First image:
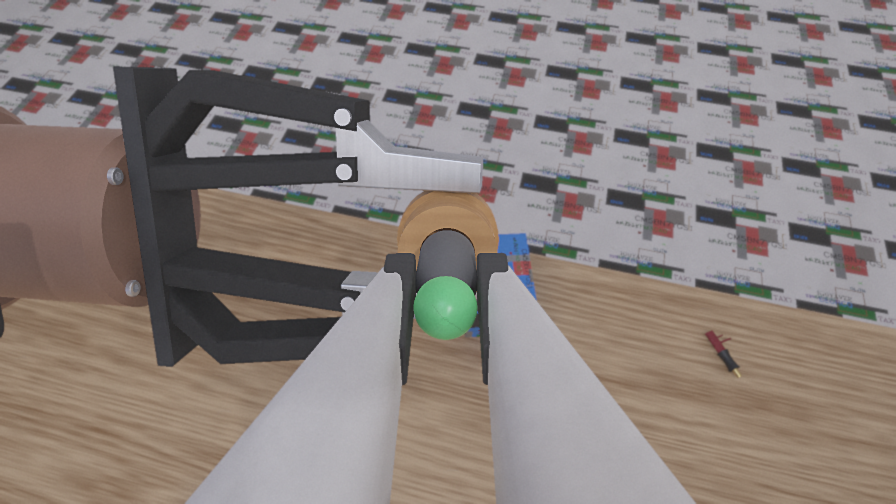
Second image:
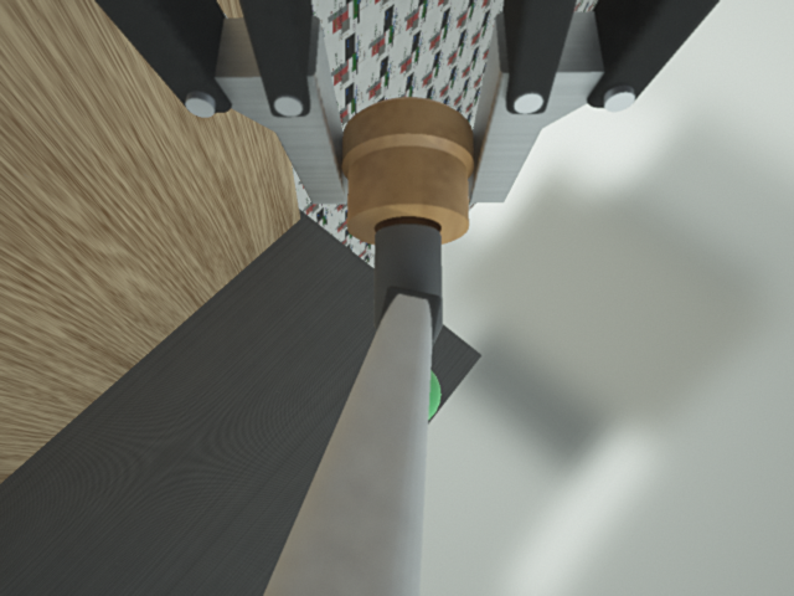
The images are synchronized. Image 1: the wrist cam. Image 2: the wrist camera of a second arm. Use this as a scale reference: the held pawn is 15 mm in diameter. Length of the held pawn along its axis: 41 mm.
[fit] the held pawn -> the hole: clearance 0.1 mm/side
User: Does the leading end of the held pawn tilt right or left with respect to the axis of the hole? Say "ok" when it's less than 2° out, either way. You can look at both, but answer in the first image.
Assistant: ok

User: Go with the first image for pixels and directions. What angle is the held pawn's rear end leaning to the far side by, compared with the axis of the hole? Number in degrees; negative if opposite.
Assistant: 0

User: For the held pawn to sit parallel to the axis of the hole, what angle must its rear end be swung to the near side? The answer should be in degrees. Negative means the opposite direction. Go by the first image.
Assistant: 0

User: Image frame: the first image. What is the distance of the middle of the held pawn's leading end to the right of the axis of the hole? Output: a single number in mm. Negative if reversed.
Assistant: 0.0
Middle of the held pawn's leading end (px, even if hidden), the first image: [447, 256]
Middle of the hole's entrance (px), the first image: [447, 254]
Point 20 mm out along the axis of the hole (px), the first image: [446, 280]
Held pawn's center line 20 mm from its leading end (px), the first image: [446, 282]
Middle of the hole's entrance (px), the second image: [407, 229]
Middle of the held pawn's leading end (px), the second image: [407, 234]
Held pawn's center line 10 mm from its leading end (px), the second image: [408, 278]
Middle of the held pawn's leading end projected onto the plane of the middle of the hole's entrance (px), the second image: [407, 229]
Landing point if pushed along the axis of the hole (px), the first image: [447, 254]
